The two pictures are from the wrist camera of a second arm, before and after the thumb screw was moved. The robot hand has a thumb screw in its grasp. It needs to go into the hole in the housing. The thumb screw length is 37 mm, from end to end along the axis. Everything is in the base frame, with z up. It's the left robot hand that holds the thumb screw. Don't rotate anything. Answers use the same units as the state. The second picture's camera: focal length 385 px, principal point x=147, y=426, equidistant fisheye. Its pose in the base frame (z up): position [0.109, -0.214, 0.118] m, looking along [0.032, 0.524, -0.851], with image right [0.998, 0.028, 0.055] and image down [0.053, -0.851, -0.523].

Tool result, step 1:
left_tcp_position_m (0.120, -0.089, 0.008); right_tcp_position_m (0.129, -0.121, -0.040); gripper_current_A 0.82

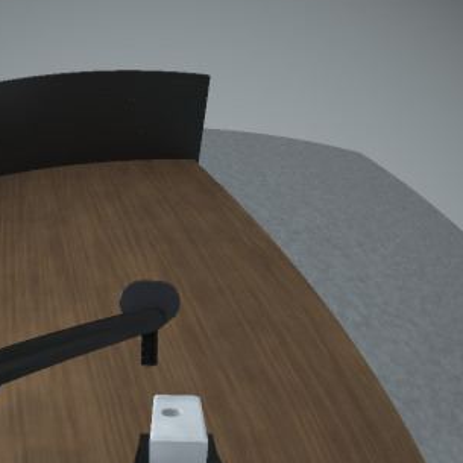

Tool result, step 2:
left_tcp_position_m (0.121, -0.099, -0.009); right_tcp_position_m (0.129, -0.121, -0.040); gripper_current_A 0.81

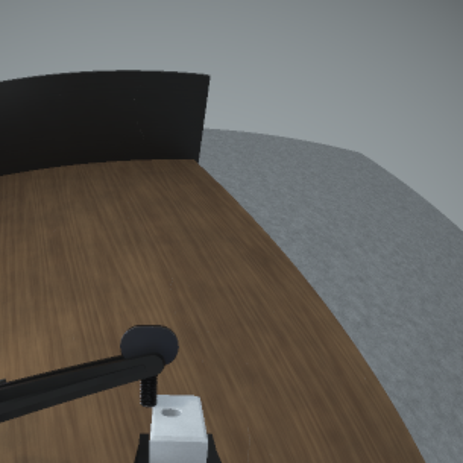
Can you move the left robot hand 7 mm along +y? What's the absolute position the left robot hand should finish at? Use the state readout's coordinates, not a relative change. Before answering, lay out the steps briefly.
Now at (0.121, -0.099, -0.009)
Move by (0.000, 0.007, 0.000)
x: 0.121 + 0.000 = 0.121
y: -0.099 + 0.007 = -0.092
z: -0.009 + 0.000 = -0.009
Answer: (0.121, -0.092, -0.009)
